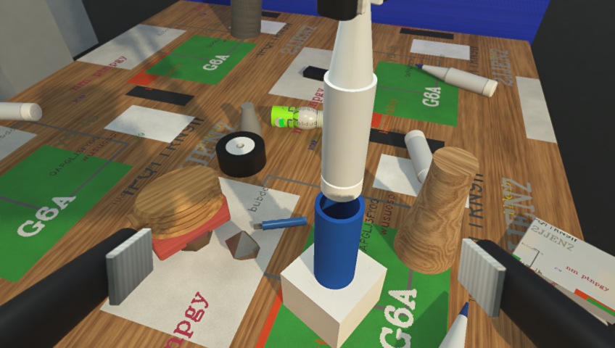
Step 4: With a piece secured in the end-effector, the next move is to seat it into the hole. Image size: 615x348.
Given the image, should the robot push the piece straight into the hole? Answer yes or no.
Yes. It's lined up and straight, so guide it straight in.

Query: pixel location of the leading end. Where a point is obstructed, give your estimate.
[341, 188]

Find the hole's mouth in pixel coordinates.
[339, 203]

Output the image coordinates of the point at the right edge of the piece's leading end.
[359, 190]

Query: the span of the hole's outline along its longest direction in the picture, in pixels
41

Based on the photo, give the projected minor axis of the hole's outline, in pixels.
30

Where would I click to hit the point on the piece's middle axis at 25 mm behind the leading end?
[344, 145]

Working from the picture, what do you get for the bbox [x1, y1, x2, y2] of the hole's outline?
[319, 189, 360, 219]

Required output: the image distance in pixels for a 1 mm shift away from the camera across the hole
1.6

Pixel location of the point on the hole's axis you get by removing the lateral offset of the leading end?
[341, 188]

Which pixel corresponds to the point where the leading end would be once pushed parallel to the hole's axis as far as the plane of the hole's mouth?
[339, 203]

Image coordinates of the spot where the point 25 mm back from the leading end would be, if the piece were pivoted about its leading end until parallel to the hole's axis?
[344, 145]
